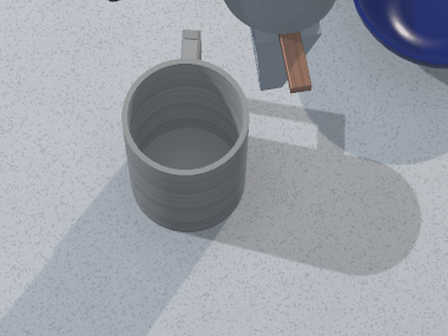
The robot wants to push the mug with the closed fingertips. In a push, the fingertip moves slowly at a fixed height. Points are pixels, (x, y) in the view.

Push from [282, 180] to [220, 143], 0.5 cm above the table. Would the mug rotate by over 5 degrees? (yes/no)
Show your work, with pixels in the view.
In the view, it goes mostly left.
The center of mass is at [187, 144]. Projected to the push's height, it's at [188, 166].
The push's line passes above the center of mass.
Pushing left, above the center of mass, turns it counterclockwise.
Answer: yes
